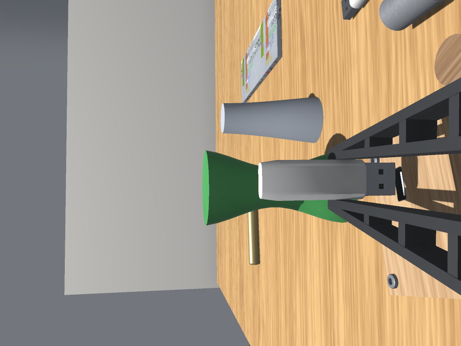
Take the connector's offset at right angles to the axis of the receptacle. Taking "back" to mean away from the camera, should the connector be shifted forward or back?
back

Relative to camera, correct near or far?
Far

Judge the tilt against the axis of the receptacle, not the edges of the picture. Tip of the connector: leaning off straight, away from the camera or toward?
Toward

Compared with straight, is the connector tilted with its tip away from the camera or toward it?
It's tilted with its tip toward the camera.

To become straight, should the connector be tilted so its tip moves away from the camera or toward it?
It should be tilted so its tip moves away from the camera.

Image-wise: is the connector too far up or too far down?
Too far up

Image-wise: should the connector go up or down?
Down

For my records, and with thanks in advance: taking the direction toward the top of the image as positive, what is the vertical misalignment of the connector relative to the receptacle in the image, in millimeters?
+2 mm

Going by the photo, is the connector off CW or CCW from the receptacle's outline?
It's off 16° CW.

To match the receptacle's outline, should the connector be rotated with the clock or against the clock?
against

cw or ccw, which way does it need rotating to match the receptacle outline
ccw
